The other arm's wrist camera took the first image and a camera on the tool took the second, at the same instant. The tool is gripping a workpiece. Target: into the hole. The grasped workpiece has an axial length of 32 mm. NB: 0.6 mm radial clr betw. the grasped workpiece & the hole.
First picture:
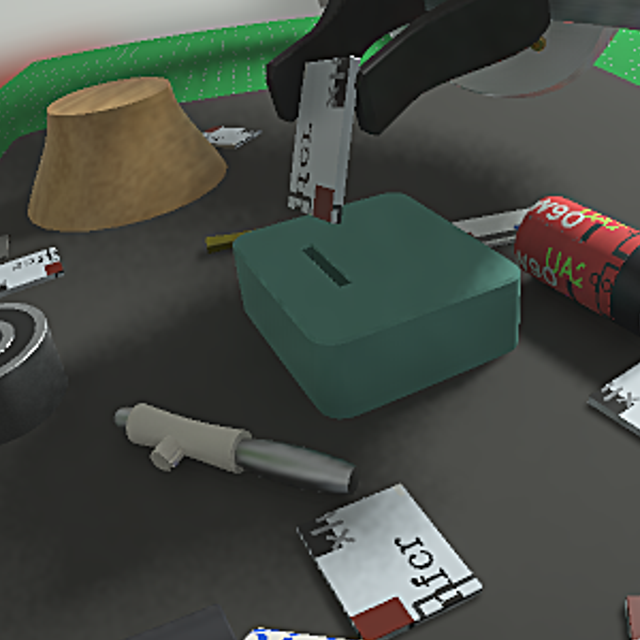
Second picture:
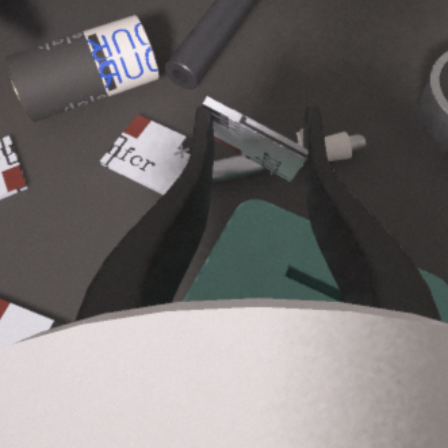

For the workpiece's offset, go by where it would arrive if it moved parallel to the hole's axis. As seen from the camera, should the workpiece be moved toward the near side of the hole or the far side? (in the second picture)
near
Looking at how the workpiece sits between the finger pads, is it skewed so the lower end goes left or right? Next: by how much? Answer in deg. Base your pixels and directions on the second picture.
left, 2 degrees
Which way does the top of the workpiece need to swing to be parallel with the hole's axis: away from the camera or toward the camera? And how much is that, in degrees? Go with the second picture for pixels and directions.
away, 21 degrees
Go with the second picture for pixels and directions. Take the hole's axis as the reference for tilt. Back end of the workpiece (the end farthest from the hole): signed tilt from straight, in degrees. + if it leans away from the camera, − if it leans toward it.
-21°
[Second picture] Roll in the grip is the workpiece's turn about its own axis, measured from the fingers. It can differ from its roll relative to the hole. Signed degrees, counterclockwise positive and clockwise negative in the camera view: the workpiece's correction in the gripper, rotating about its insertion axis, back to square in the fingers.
28°
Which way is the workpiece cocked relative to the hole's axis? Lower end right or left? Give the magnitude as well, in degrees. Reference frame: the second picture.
left, 5 degrees
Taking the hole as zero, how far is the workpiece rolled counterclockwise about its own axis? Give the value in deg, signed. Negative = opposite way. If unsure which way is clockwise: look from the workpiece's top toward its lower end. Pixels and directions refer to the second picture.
-2
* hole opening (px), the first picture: (325, 264)
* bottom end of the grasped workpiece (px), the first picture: (312, 215)
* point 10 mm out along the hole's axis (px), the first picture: (321, 230)
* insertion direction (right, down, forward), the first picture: [0.04, 0.86, 0.51]
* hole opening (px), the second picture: (327, 289)
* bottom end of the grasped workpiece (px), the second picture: (251, 156)
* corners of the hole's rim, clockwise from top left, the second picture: (289, 265), (372, 303), (368, 314), (284, 275)
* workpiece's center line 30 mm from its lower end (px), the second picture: (255, 129)
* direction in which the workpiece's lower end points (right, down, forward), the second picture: [-0.04, 0.20, 0.98]
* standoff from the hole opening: 29.5 mm
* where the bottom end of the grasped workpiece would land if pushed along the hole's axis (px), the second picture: (252, 208)
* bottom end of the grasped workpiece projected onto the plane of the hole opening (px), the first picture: (327, 333)
